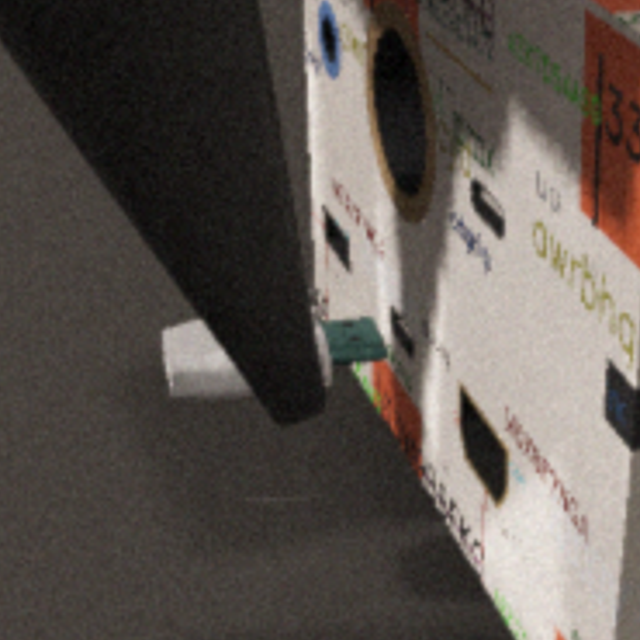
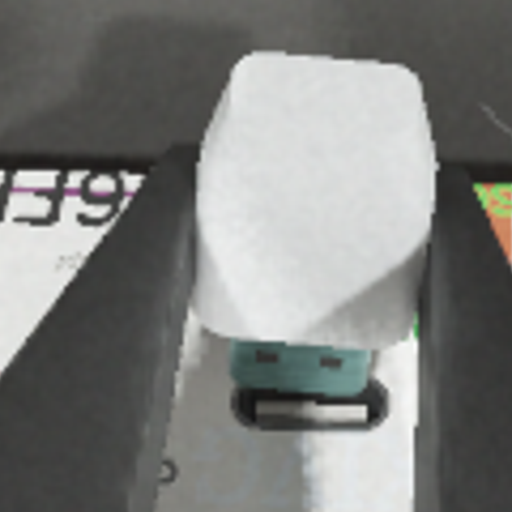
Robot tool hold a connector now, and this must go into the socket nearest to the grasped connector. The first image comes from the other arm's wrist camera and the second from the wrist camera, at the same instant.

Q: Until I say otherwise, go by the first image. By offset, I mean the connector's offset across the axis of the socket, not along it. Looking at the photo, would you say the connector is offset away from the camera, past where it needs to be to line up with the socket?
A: No
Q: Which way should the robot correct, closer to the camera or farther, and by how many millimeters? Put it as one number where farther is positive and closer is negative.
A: +0.6 mm
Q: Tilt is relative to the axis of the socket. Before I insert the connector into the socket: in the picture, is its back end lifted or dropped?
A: Lifted
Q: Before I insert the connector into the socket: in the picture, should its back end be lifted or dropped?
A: Dropped
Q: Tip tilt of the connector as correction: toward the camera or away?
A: As correction, the tip should be tilted 5° away from the camera.
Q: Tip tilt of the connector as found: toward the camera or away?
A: As found, the tip is tilted 5° toward the camera.
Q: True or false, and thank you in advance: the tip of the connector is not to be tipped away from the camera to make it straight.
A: False
